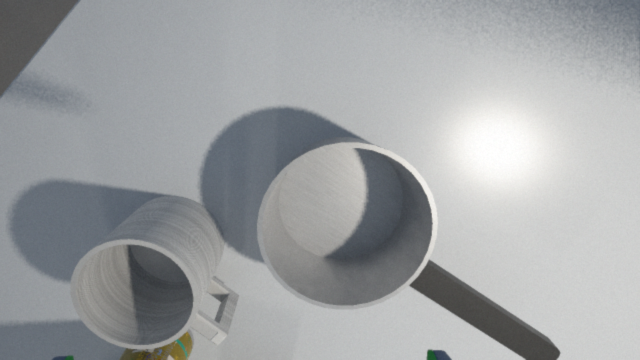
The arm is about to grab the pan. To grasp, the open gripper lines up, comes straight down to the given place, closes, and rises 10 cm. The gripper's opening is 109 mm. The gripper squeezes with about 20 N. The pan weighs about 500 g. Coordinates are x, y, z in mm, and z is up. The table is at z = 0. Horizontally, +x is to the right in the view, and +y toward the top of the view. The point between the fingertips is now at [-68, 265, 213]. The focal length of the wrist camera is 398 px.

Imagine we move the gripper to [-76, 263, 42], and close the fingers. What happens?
It swings in the fingers, since they grip too far from its center of mass.

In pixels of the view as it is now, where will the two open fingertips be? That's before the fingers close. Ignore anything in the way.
[197, 191] and [348, 191]

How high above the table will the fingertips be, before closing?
42 mm

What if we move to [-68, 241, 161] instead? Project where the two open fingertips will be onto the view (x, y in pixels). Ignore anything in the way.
[149, 320] and [389, 317]

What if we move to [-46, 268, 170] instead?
[186, 276] and [449, 273]
